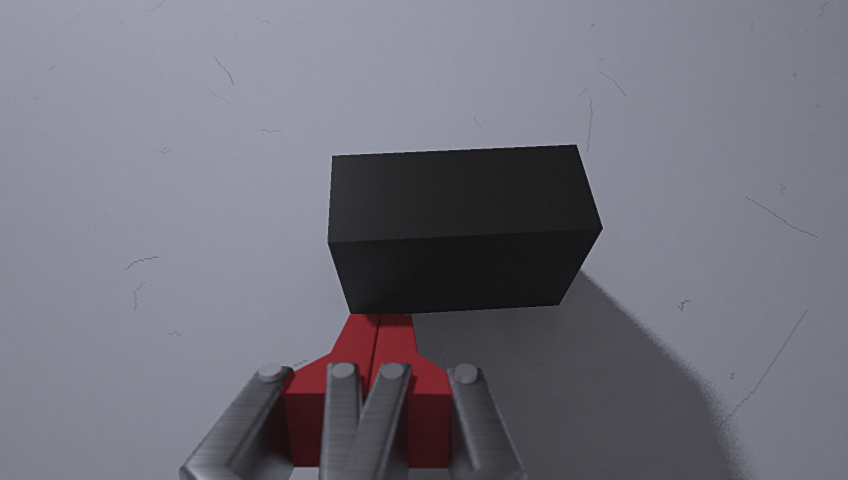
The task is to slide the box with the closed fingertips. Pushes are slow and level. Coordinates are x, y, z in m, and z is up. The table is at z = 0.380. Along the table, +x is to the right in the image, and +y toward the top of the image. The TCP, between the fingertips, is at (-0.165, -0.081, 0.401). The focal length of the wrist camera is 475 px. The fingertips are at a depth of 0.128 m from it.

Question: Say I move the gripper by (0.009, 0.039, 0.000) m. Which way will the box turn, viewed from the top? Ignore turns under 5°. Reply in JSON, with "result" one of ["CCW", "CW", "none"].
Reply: {"result": "CW"}
